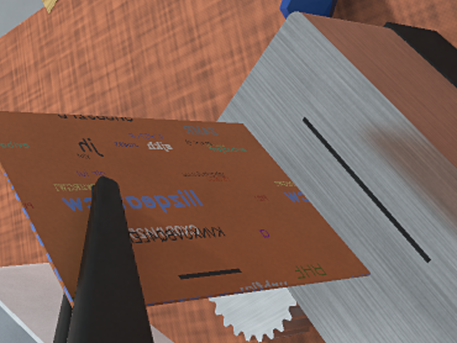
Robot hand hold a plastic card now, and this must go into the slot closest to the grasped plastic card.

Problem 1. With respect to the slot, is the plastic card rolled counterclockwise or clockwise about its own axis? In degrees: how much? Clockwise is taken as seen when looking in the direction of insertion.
2 deg counterclockwise
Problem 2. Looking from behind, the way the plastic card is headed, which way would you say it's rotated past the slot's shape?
Counterclockwise.
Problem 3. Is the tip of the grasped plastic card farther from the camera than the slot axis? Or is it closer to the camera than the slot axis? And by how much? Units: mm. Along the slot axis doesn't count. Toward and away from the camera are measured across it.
0.1 mm closer
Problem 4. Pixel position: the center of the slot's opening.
(361, 184)
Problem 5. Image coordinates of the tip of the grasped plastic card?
(300, 193)
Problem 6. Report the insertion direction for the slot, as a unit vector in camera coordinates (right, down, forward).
[0.79, 0.08, 0.61]
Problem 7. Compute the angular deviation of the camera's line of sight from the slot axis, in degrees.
34
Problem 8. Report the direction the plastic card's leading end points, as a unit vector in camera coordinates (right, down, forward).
[0.79, 0.08, 0.61]
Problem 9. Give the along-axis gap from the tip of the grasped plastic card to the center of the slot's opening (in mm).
26.9
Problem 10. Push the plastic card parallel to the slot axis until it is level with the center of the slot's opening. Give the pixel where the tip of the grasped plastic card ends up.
(362, 190)
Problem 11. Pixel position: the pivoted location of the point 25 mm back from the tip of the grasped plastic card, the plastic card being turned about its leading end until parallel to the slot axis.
(234, 195)
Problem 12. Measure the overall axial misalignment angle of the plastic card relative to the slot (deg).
0
